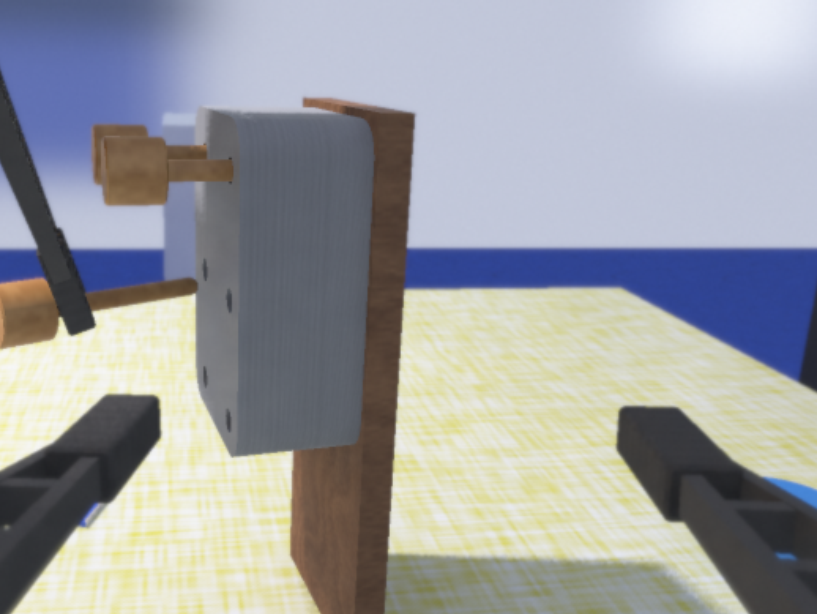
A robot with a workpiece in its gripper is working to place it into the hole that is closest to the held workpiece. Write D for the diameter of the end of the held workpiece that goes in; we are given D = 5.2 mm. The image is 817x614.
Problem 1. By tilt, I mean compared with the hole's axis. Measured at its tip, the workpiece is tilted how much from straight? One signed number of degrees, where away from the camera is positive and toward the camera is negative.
+20°
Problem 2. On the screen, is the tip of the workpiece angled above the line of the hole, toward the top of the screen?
Yes
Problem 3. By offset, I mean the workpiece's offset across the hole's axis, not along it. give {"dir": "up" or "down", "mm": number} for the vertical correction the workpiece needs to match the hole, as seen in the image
{"dir": "up", "mm": 4.2}
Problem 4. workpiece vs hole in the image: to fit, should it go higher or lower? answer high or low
high
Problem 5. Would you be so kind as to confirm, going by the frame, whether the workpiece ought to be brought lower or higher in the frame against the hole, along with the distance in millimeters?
Higher, 4.2 mm
